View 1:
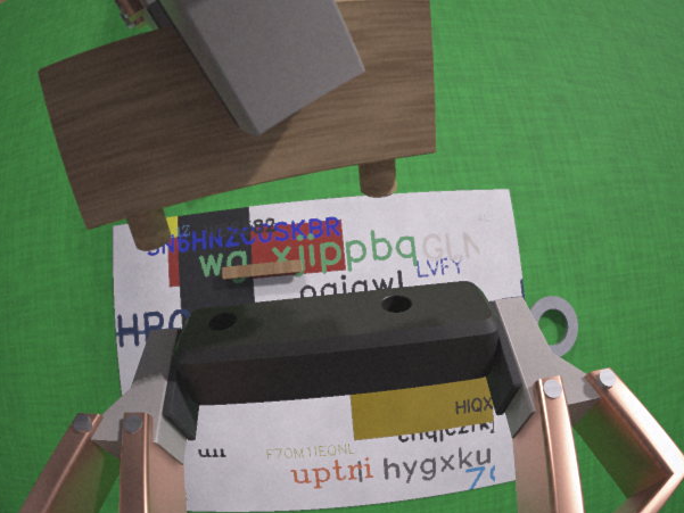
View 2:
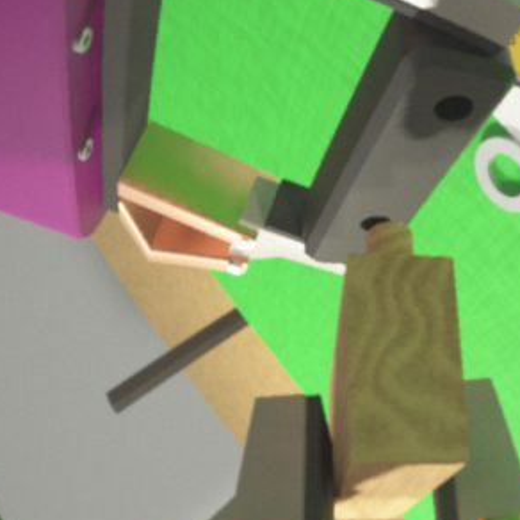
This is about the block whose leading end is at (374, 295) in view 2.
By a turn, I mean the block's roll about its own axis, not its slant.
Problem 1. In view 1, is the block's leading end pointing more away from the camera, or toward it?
Away
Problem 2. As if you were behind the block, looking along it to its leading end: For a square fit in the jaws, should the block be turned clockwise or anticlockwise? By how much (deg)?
9.1° anticlockwise
